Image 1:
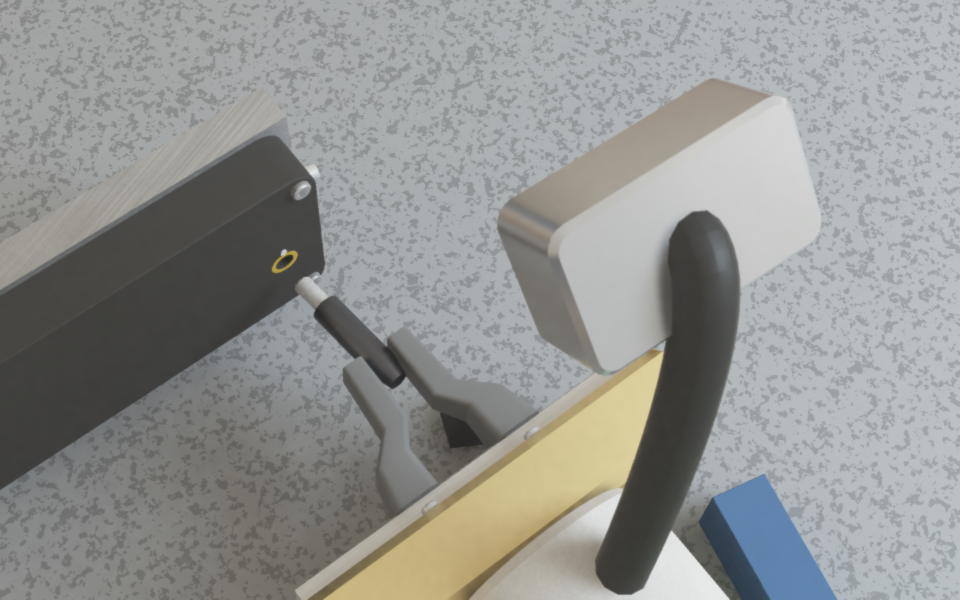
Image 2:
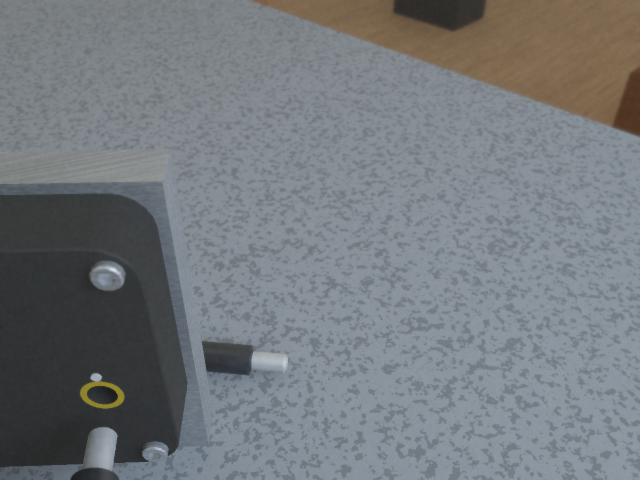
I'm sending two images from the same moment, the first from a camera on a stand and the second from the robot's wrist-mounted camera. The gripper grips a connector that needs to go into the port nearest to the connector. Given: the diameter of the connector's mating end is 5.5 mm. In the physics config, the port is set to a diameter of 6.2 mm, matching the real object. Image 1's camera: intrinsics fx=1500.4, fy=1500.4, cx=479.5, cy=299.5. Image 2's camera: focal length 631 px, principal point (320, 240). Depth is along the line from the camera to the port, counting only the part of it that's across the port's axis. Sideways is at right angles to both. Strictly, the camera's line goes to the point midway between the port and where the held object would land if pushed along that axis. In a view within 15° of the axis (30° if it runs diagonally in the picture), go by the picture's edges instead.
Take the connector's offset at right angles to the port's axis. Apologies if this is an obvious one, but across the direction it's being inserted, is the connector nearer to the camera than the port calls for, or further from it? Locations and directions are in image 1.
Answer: further
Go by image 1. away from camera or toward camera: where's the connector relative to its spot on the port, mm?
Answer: away from camera, 4.0 mm
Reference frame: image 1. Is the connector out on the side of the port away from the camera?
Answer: Yes
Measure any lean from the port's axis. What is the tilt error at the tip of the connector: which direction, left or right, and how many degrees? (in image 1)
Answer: Left, 5°
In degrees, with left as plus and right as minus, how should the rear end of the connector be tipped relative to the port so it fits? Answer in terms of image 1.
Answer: +5°
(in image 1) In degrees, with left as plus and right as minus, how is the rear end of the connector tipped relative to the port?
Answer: -5°
